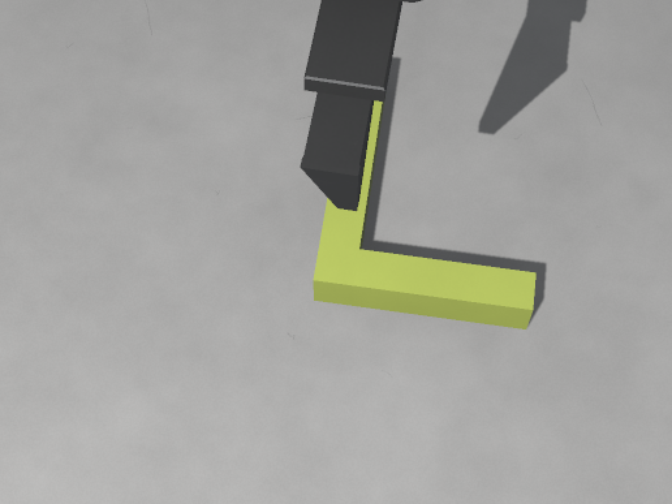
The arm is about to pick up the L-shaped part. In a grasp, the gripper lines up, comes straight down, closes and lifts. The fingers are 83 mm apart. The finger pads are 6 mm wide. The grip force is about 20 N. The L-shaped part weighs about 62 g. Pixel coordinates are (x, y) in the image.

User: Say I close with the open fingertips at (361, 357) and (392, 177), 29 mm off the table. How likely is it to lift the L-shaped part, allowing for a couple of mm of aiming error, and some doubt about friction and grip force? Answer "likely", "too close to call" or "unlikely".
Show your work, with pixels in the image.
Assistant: Way in: clear.
Between the pads: nothing. They close 7 mm short of it.
Answer: unlikely
